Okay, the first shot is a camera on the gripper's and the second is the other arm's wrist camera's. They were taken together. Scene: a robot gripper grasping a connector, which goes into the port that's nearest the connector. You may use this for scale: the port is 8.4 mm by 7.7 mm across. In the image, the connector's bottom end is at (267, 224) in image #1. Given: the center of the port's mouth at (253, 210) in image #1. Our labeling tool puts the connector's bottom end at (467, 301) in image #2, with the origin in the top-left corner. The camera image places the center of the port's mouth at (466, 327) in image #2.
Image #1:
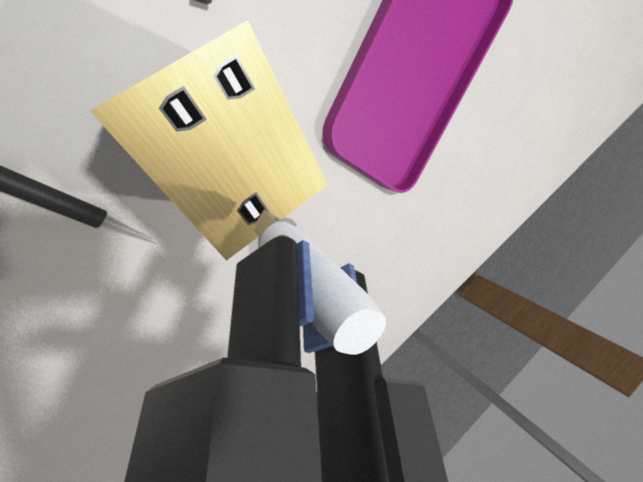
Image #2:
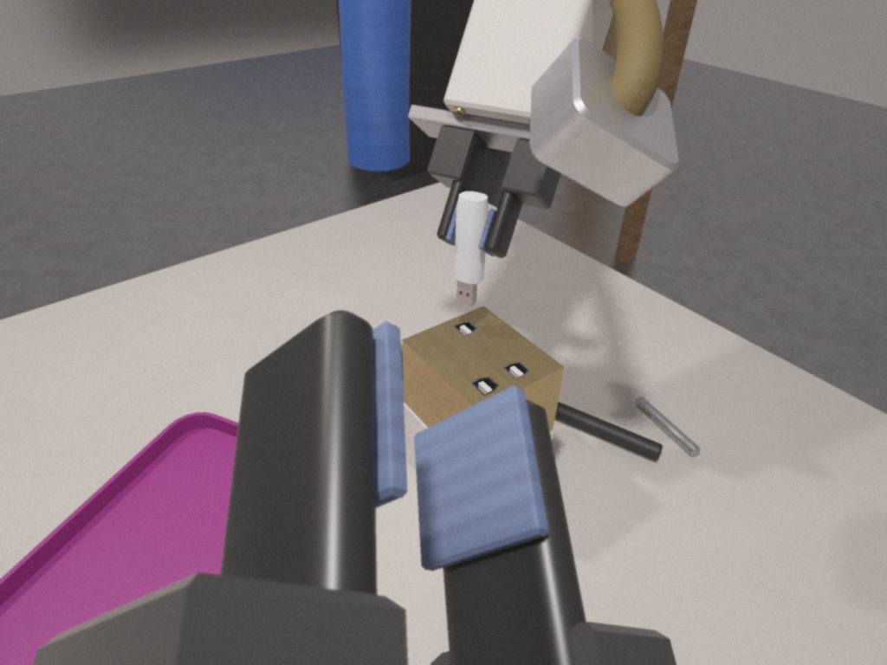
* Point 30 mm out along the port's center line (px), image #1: (286, 241)
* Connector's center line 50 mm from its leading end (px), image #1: (359, 330)
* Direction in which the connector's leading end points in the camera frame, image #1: [-0.48, -0.43, 0.77]
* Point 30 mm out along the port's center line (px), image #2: (468, 274)
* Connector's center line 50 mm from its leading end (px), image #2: (473, 197)
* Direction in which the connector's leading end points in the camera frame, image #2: [-0.02, 0.83, 0.55]
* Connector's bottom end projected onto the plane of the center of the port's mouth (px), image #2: (466, 328)
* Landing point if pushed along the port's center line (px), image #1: (252, 210)
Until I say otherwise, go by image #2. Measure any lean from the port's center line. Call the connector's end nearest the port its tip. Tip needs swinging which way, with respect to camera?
Away from the camera.
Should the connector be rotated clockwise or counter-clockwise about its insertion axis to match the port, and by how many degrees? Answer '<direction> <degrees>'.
clockwise 25
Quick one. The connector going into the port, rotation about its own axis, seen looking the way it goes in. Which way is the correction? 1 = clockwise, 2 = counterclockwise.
1
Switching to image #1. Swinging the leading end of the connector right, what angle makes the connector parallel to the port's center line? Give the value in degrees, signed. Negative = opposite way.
-1
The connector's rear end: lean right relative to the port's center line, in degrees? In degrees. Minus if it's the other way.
-1
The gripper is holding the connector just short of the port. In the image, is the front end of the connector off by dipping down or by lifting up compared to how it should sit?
up
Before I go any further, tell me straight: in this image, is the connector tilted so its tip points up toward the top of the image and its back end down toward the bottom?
Yes
